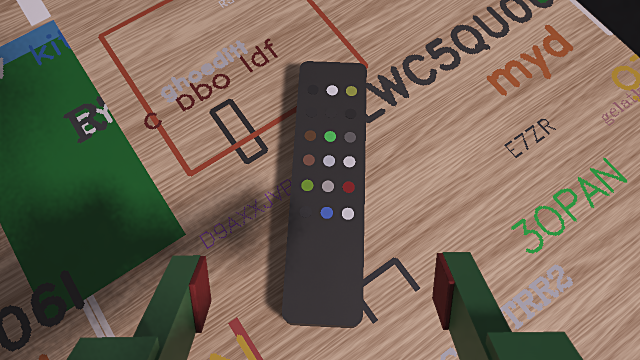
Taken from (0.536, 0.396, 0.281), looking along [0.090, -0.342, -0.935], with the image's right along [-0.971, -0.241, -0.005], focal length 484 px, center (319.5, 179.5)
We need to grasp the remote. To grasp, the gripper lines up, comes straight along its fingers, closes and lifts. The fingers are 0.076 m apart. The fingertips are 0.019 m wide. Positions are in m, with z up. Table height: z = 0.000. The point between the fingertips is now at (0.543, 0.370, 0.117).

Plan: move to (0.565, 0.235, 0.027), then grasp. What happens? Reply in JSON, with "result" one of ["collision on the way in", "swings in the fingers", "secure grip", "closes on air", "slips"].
{"result": "closes on air"}

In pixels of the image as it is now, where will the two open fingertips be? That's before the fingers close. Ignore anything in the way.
(278, 76) and (402, 74)

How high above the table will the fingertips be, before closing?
0.027 m
